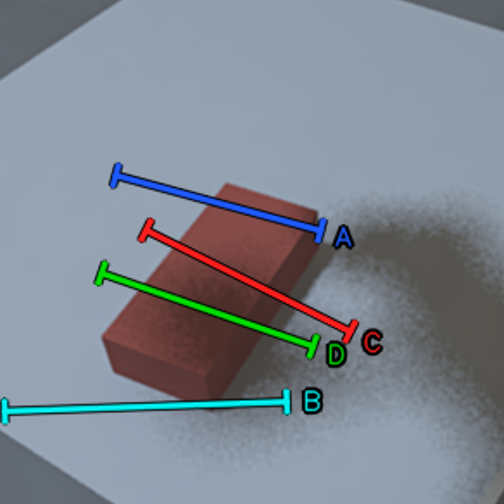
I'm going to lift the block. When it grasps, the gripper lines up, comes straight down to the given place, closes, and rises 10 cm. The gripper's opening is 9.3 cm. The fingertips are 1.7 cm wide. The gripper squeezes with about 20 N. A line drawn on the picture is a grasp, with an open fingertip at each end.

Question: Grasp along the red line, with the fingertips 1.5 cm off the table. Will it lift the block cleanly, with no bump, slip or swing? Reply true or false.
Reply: true
